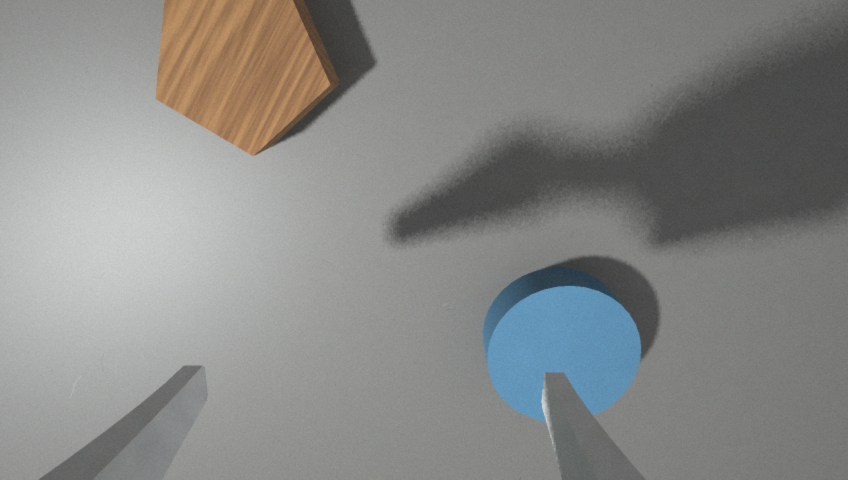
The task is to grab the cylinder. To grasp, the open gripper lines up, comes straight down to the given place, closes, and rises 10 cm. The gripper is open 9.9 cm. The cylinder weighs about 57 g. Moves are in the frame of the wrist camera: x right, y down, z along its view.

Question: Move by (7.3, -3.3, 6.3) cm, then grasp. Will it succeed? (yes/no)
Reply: no
